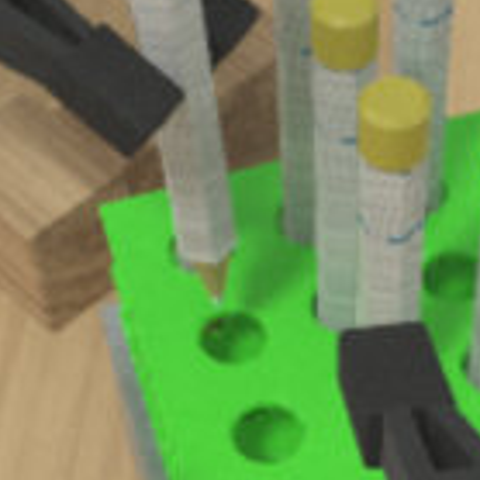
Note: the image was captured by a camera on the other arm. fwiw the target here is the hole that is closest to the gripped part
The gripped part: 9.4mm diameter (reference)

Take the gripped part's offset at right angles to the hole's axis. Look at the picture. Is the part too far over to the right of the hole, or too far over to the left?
left
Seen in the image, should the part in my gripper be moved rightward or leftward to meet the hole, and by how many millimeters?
Rightward, 1.9 mm
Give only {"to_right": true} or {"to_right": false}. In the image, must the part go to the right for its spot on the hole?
{"to_right": true}
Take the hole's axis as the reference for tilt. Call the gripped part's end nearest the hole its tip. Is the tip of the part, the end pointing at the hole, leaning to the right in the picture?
Yes
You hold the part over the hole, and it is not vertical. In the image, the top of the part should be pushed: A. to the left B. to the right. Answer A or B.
B
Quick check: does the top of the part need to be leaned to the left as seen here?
No.
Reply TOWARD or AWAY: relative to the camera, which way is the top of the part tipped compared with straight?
TOWARD
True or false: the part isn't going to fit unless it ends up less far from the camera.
False
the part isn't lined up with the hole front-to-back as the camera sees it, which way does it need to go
back, away from the camera
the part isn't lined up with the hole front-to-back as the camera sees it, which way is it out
forward, toward the camera
